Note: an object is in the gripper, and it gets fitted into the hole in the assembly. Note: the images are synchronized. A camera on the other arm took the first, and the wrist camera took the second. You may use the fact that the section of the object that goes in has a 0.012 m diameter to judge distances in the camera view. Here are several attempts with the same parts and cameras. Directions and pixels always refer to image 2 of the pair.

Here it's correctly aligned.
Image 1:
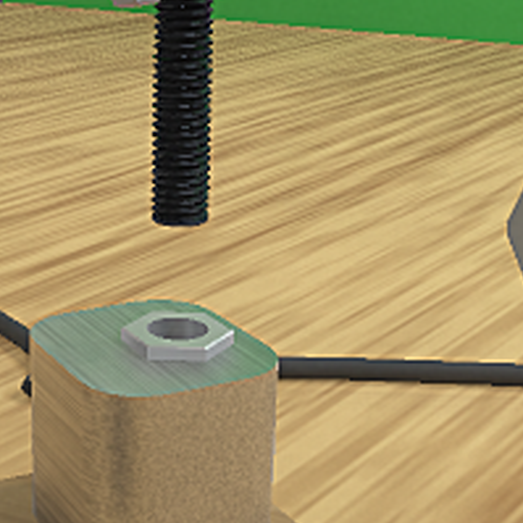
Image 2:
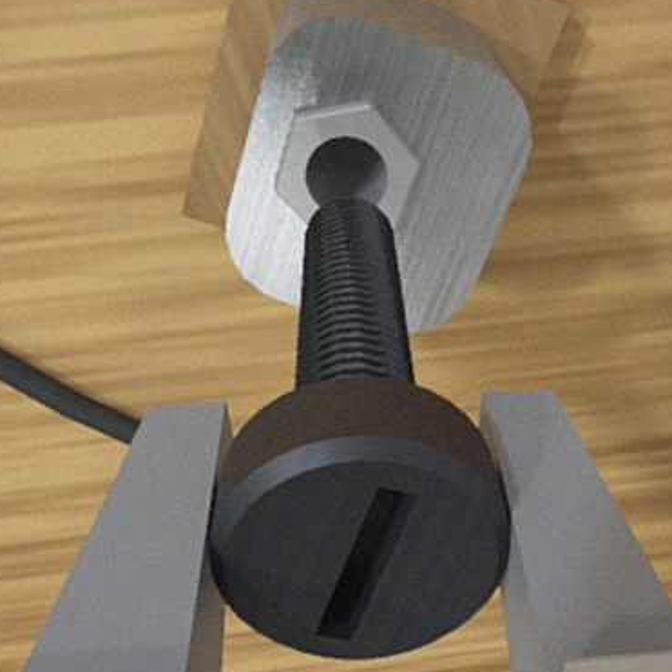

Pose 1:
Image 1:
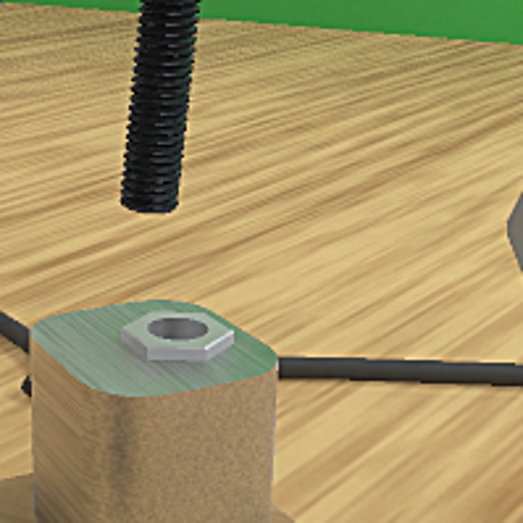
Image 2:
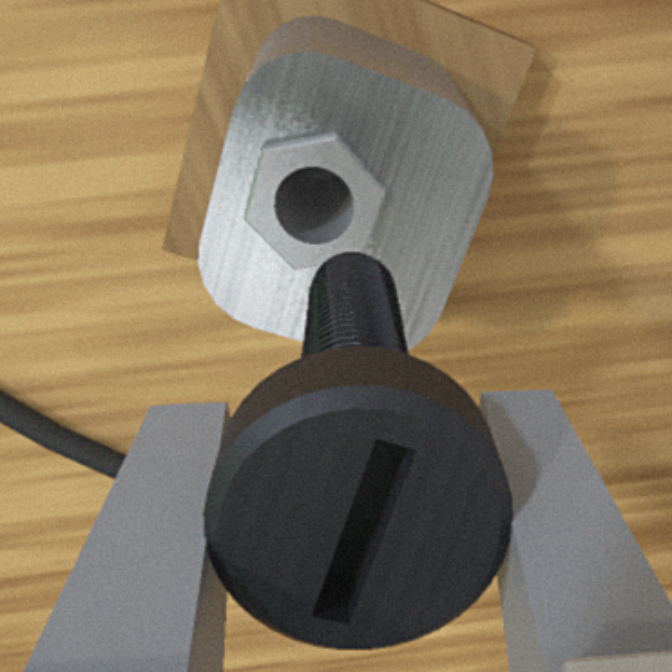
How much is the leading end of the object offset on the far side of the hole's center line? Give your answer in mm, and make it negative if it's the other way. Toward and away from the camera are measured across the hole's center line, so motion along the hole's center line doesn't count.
3.2
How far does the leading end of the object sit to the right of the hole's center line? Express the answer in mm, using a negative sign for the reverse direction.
5.7
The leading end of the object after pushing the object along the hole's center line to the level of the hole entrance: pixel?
(349, 227)
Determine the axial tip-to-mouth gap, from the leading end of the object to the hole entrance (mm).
27.1 mm
